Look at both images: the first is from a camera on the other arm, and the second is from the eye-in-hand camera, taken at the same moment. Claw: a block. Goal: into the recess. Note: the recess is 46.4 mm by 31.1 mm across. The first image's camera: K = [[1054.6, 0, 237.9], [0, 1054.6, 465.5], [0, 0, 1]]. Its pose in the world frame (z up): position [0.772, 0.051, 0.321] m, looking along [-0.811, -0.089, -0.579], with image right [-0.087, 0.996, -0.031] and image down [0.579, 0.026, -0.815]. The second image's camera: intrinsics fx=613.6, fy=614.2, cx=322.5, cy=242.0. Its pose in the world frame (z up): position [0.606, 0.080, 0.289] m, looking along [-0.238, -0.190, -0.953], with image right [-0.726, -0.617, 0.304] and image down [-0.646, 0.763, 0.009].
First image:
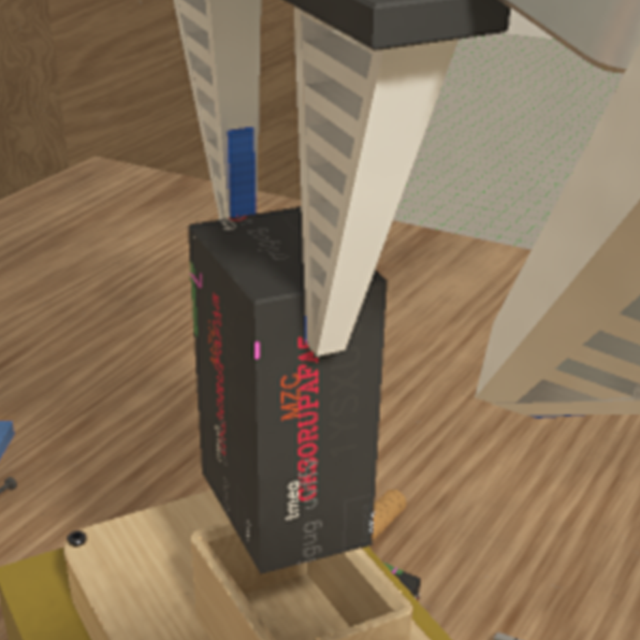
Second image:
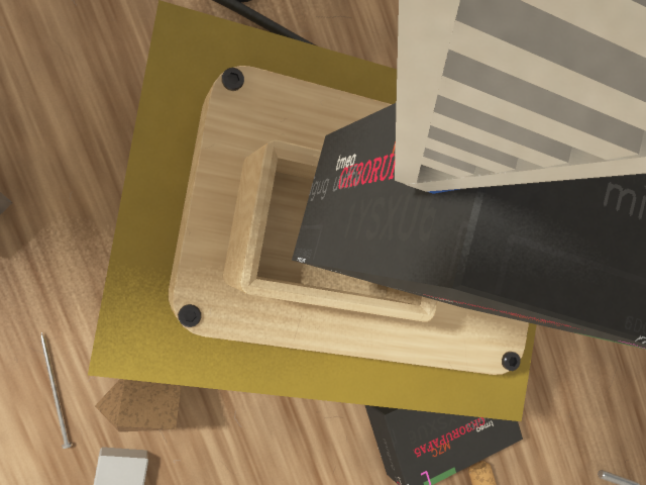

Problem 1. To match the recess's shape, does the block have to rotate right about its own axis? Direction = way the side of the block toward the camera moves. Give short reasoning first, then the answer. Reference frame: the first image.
Across its leading end, its midline runs from [231, 521] to [332, 497]
Matched to the recess, that would run from [233, 524] to [330, 494]
So it's rolled about 5° left
Answer: yes

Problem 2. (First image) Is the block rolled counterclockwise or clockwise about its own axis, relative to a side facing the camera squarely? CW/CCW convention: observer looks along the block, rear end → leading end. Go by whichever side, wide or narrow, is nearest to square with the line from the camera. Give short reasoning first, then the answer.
Across its leading end, its midline runs from [231, 521] to [332, 497]
Square to the camera, that would run from [228, 509] to [337, 509]
So it's rolled about 22° counterclockwise
Answer: counterclockwise

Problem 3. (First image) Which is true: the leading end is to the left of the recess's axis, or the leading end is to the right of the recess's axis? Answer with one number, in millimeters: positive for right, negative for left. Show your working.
Leading end at [282, 509], recess at [296, 569]
Gap along the axis ≈ 19.2 mm
Pushed straight in, it lands at [283, 567]
Its miss has a component of 13.1 px left
Scale that way ≈ 3.82 px/mm
Offset = 13.1 / 3.82 = 3.4 mm
Answer: -3.4

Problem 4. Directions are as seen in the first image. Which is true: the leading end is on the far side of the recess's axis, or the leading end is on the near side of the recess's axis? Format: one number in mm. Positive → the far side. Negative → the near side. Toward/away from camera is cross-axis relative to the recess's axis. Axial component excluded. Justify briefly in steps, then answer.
The first image: leading end at [282, 509], recess at [296, 569]
The second image: leading end at [394, 224], recess at [354, 234]
Let g be the gap along the axis, d the offset away from the first image's camera, and s the offset to the right in the first image
s ≈ -3.4 mm
In the first image it looks 15.0 mm out along the axis: 0.75 g + 0.66 d + 0.01 s = 15.0
In the second image it looks -2.2 mm across the axis (down is positive): 0.62 d + 0.79 s = -2.2
Solving: g = 19.4 mm, d = 0.8 mm
Answer: 0.8

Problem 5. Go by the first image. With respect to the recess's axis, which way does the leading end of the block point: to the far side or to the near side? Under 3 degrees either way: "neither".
neither
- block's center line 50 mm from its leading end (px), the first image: [282, 332]
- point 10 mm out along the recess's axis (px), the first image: [296, 539]
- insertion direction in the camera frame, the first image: [0.03, 0.82, 0.58]
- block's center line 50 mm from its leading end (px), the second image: [531, 222]
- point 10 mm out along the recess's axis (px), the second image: [369, 234]
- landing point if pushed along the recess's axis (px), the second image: [364, 226]

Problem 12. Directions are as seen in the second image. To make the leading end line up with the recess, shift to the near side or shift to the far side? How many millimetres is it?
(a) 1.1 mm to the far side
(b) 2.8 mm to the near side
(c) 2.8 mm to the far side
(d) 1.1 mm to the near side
b
